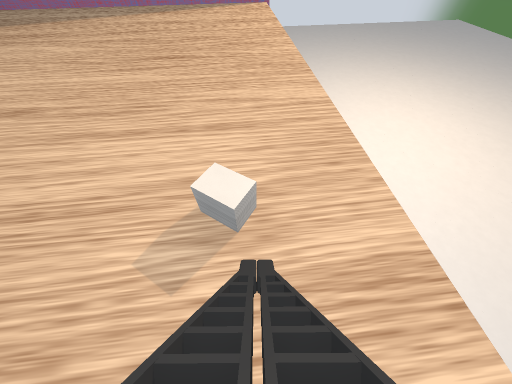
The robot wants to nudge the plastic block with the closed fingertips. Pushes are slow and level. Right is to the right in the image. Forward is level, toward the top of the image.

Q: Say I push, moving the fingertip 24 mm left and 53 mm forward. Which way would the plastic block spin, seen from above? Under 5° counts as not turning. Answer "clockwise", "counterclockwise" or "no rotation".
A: no rotation

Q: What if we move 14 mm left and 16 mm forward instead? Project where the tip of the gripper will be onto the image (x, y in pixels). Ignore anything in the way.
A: (236, 244)

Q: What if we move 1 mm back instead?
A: (256, 268)
